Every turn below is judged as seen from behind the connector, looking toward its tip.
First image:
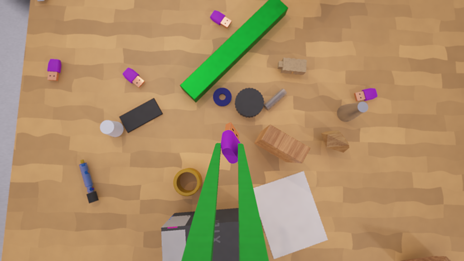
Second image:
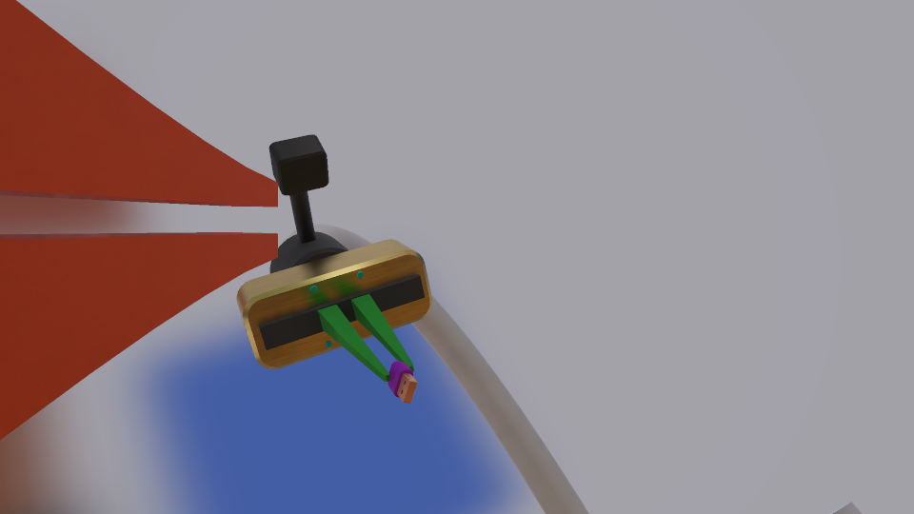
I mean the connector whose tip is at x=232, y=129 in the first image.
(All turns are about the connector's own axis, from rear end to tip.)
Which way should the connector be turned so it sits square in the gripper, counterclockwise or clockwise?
clockwise
